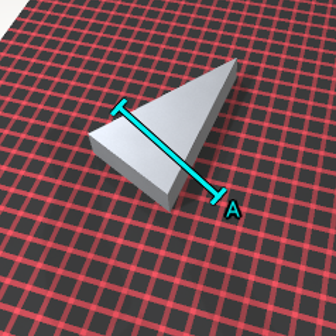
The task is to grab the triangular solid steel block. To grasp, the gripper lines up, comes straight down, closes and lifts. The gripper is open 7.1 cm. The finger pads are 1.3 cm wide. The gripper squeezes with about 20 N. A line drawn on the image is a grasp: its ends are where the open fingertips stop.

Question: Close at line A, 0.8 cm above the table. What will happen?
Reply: It's held firmly, and lifts cleanly.
